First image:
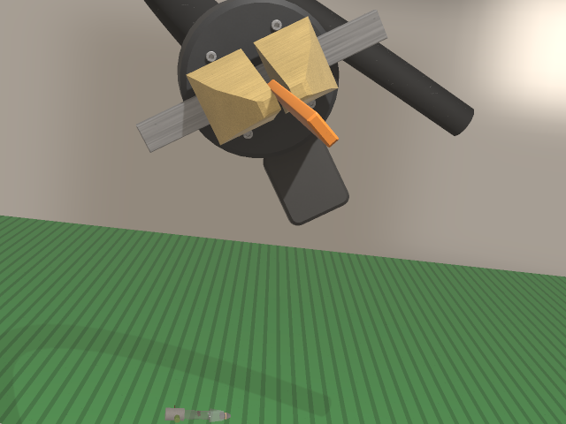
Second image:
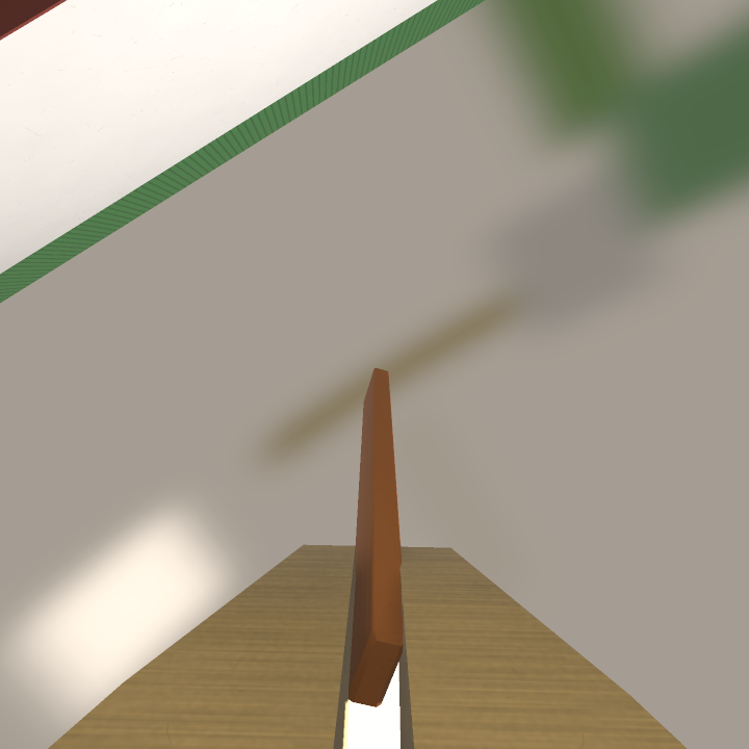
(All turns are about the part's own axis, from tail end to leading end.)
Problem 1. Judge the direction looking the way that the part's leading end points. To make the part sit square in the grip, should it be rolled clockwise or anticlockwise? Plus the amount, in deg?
Anticlockwise, 16°
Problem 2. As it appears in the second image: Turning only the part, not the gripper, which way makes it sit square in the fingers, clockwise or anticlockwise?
Anticlockwise
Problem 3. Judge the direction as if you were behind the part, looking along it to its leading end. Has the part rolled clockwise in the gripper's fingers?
Yes
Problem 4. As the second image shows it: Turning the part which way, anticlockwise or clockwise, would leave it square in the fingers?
Anticlockwise
